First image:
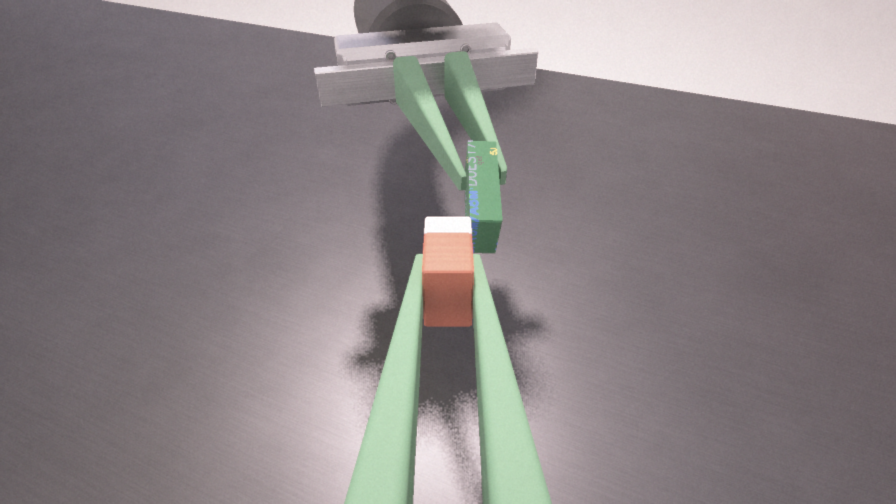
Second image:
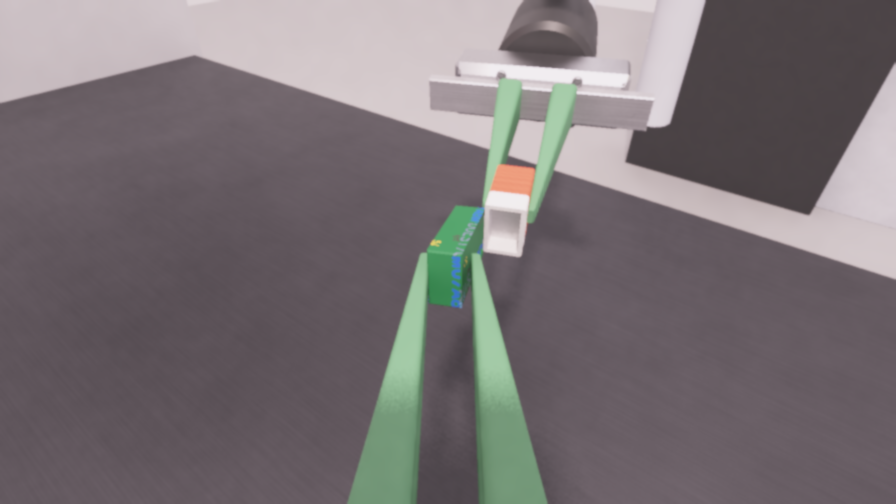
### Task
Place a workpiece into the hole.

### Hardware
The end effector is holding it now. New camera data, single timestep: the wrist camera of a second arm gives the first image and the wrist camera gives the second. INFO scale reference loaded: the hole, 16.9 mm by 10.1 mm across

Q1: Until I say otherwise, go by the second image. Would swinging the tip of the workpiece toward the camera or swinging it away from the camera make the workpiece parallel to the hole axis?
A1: toward
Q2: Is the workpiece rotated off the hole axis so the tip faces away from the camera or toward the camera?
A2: away
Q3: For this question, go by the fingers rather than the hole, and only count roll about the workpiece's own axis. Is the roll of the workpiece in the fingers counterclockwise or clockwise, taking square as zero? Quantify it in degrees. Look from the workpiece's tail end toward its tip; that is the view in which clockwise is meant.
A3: 0°
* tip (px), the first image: [483, 238]
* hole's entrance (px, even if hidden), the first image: [448, 244]
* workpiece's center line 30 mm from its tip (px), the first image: [479, 167]
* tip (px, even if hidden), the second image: [470, 230]
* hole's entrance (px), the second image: [503, 231]
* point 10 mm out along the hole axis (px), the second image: [498, 252]
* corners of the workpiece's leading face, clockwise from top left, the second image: [457, 206], [483, 209], [482, 252], [457, 249]
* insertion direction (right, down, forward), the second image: [0.24, -0.66, 0.71]
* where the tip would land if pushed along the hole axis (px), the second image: [471, 225]
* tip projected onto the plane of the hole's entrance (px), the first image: [483, 243]
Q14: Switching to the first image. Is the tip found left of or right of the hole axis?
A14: right
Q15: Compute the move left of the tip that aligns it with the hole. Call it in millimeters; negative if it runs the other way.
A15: +10.6
